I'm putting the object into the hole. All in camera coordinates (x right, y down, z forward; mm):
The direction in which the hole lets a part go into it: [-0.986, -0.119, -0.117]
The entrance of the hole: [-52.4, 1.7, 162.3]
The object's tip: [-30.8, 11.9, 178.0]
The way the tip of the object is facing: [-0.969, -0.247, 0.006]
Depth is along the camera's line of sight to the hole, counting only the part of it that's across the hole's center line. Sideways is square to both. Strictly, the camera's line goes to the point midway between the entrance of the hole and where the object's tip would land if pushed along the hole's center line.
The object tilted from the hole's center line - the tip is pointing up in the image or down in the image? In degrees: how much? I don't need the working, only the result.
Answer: Up, 7.9 deg
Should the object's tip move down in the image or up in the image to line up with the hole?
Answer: Up
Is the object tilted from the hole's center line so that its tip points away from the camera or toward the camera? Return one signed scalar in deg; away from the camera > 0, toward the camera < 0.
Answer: 6.5
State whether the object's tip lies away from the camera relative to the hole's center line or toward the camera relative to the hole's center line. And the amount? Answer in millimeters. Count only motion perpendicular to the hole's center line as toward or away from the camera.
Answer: Away, 13 mm
